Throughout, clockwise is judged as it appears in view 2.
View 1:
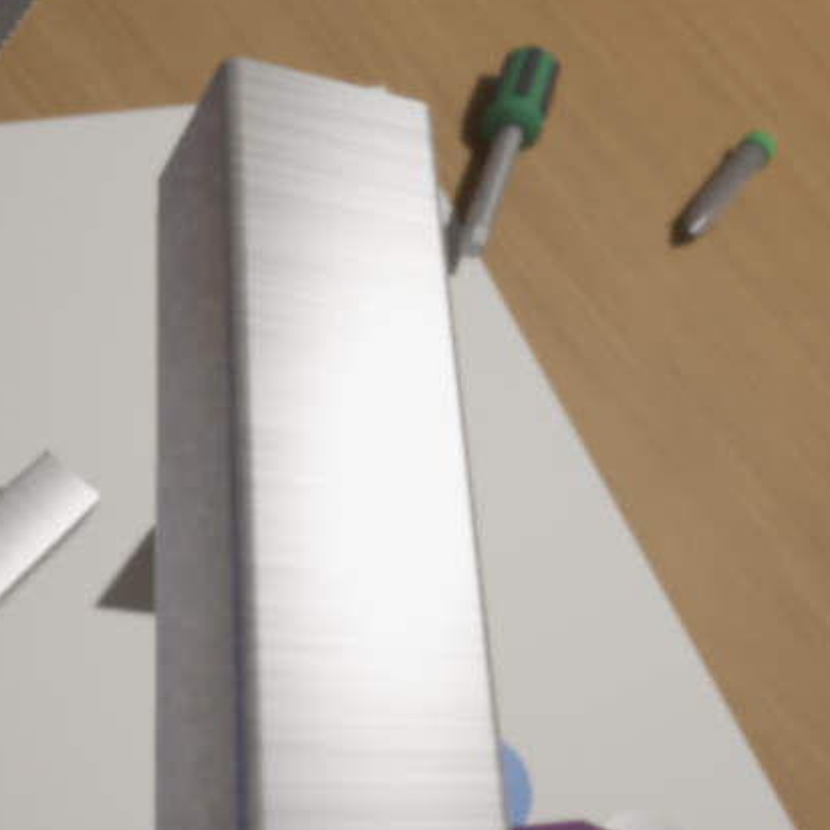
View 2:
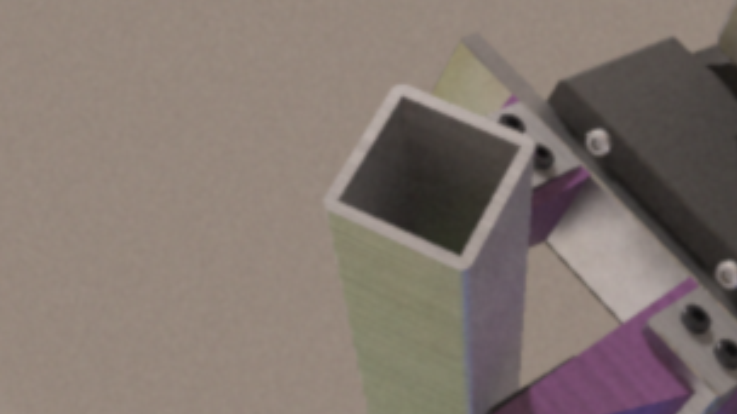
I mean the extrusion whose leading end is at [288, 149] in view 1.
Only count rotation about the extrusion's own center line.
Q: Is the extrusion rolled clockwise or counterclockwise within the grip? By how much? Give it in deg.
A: 23° counterclockwise

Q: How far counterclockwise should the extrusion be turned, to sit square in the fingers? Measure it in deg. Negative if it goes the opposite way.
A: -23

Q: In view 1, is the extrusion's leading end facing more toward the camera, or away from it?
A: away
